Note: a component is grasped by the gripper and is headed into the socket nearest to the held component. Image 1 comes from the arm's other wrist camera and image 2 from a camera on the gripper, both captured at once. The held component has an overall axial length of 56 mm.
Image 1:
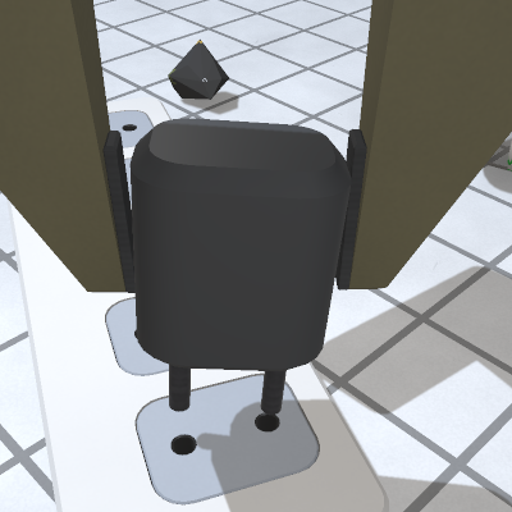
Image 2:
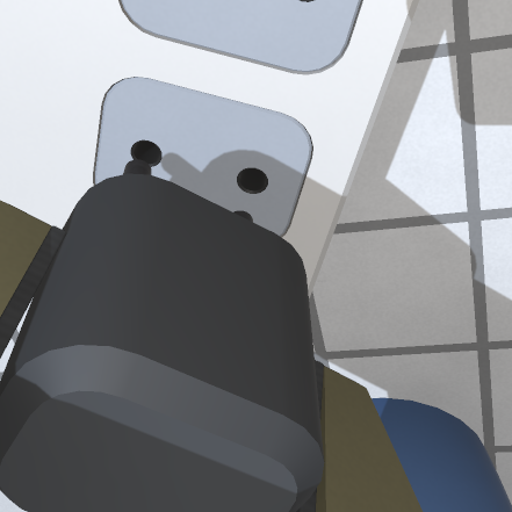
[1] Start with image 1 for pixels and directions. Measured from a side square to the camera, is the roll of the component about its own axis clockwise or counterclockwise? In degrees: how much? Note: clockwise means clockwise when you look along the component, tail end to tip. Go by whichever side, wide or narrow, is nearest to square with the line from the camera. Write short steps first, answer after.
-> Across its tip, its midline runs from (169, 405) to (280, 409)
Square to the camera, that would run from (169, 404) to (280, 411)
So it's rolled about 2° counterclockwise
Answer: 2 degrees counterclockwise
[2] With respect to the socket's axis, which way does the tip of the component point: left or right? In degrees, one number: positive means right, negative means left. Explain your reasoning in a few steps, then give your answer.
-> Tip at (225, 407)
50 mm back along its center line: (240, 181)
If it were straight, that would be at (218, 198)
The difference has a component of 22.5 px right
At about 6.27 px/mm, that's 22.5 / 6.27 = 3.6 mm
Its tail end leans asin(3.6 / 50) = 4° that way, so its tip points left
Answer: -4
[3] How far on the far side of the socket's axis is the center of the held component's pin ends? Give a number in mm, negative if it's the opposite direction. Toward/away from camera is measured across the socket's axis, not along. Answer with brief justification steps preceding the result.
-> Image 1: tip at (225, 407), socket at (226, 433)
Image 2: tip at (190, 195), socket at (199, 167)
Let g be the gap along the axis, d the offset away from image 1's camera, and s the offset to the right in image 1
s ≈ 0.0 mm
In image 1 it looks 5.2 mm out along the axis: 0.62 g + 0.78 d = 5.2
In image 2 it looks 4.8 mm out along the axis: 0.58 g - 0.8 d + 0.16 s = 4.8
Solving: g = 8.3 mm, d = 0.0 mm
Answer: 0.0
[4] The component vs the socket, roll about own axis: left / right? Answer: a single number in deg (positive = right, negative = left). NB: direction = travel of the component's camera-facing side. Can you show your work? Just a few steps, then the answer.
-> Across its tip, its midline runs from (169, 405) to (280, 409)
Matched to the socket, that would run from (170, 417) to (277, 398)
So it's rolled about 18° left
Answer: -18
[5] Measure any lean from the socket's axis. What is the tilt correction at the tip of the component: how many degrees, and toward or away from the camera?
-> 7° away from the camera
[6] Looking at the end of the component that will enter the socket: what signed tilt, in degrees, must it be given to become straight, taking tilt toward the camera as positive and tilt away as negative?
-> -7°
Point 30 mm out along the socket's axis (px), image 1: (223, 332)
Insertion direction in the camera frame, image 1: [-0.01, 0.72, 0.70]
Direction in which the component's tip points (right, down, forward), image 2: [-0.02, -0.50, 0.86]
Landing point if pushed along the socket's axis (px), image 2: (199, 167)
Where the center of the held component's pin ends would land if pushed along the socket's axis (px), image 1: (226, 433)
